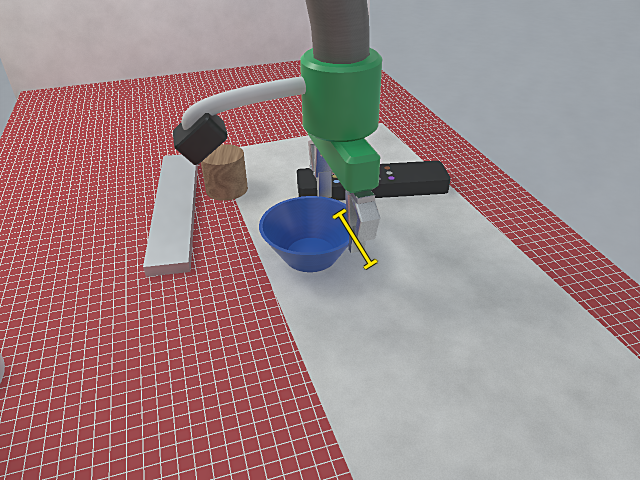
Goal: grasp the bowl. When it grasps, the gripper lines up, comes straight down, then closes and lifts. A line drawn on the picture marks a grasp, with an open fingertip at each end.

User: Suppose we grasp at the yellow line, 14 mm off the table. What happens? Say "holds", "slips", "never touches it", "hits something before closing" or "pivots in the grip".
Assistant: slips
